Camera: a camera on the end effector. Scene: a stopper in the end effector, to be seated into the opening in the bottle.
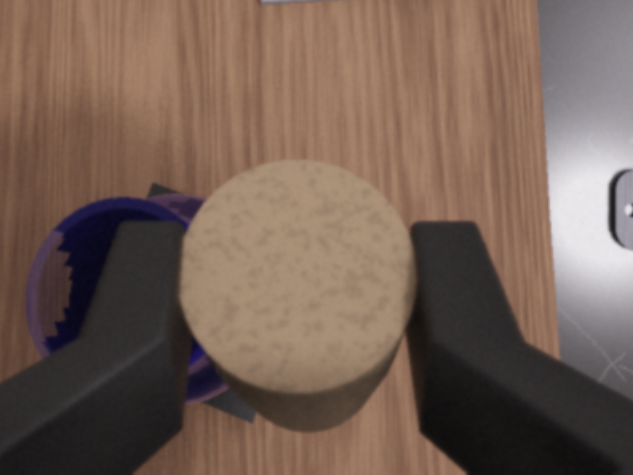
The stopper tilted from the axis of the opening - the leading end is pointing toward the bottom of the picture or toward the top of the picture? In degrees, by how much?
down, 19 deg
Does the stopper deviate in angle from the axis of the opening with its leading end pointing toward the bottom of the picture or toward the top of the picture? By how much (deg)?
down, 19 deg
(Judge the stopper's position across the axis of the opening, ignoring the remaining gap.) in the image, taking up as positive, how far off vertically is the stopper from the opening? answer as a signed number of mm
-8.2 mm
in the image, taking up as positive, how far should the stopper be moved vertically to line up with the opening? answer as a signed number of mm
+8.2 mm
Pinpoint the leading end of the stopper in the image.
[305, 350]
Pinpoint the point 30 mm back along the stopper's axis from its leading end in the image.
[296, 275]
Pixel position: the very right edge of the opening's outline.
[201, 293]
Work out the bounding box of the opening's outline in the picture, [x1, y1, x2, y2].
[36, 208, 201, 383]
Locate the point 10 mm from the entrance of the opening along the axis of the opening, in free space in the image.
[105, 292]
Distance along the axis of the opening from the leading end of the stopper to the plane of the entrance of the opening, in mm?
Hard to tell from nearly end-on: roughly 0 to 12 mm. A side view would help.
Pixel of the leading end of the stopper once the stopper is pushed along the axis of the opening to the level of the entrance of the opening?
[305, 348]
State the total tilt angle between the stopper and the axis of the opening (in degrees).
19 deg
